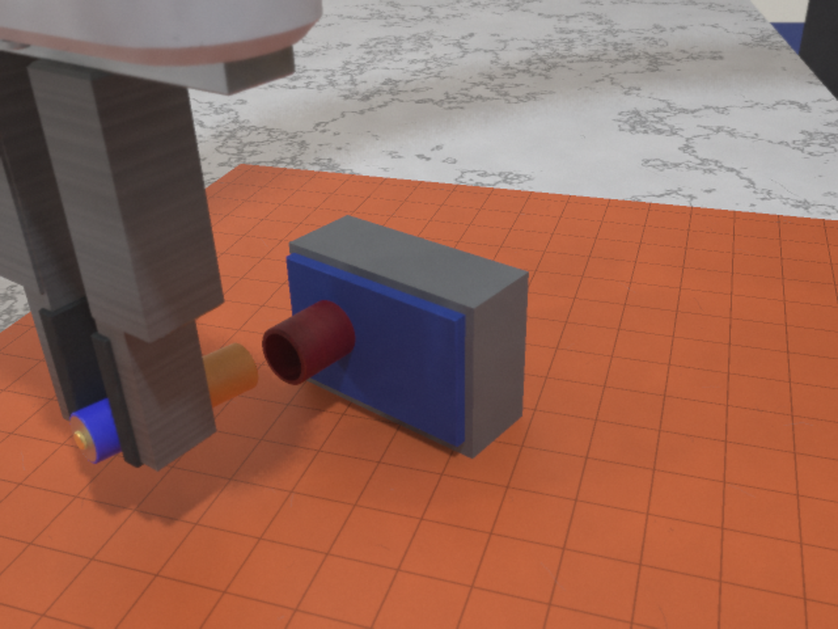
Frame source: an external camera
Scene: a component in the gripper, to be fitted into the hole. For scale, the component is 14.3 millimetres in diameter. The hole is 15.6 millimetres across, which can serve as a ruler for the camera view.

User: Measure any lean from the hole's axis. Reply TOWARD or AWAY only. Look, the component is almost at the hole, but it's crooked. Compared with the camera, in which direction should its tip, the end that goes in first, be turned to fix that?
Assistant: AWAY
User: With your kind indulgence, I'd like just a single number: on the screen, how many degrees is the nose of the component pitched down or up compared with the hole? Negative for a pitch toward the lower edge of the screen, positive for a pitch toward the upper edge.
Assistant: -4.7°
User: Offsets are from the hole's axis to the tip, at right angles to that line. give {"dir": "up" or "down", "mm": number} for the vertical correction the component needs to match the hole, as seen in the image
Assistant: {"dir": "down", "mm": 4}
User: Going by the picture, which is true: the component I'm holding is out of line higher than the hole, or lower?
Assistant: higher
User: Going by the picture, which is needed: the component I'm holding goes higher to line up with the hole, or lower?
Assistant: lower
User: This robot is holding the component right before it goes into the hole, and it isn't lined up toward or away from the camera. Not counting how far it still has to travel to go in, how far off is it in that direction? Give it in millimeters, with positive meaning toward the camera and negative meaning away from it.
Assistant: -1 mm
